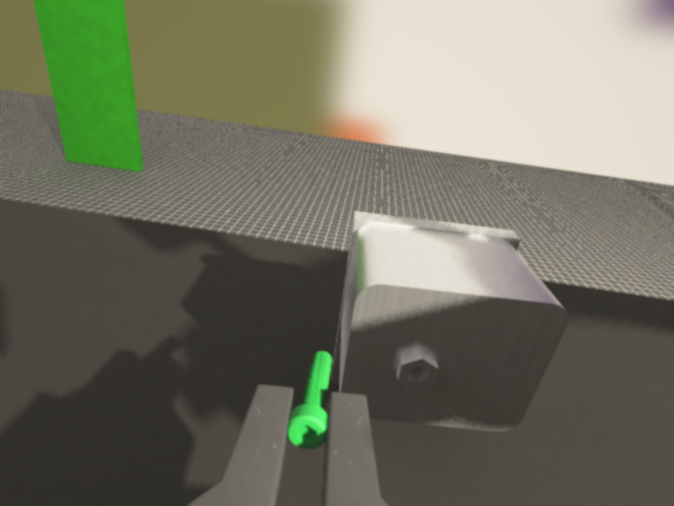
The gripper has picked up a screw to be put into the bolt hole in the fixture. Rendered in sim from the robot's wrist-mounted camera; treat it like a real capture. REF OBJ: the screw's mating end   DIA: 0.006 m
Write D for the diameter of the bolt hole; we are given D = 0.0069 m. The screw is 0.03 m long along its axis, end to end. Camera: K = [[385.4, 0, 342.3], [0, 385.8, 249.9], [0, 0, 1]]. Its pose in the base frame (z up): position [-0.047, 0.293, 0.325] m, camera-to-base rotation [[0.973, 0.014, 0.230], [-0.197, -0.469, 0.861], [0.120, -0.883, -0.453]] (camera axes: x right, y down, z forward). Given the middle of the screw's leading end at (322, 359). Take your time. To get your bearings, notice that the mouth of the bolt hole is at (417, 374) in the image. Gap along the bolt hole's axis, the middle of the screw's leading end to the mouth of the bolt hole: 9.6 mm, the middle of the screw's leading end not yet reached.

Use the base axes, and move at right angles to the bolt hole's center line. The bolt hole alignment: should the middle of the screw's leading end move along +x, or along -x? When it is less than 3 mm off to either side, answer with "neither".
+x
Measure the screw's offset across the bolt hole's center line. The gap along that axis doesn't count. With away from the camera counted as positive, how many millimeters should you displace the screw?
17.8 mm
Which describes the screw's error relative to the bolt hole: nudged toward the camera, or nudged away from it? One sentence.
It's nudged toward the camera.
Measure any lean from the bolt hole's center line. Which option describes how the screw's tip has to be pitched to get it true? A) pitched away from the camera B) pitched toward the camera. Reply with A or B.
B
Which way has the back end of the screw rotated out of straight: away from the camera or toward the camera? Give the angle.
Toward the camera, 10°
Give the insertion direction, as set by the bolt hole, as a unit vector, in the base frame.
[0.22, 0.98, 0.00]
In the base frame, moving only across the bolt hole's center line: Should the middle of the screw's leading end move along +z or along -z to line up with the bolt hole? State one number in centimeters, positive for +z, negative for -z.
-1.13
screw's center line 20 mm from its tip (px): (312, 404)
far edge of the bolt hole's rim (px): (417, 382)
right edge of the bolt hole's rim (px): (428, 374)
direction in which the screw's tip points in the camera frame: [0.07, -0.29, 0.95]
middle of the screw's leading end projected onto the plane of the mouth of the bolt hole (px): (324, 338)
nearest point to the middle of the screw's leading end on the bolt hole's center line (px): (422, 397)
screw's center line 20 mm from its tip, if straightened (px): (317, 415)
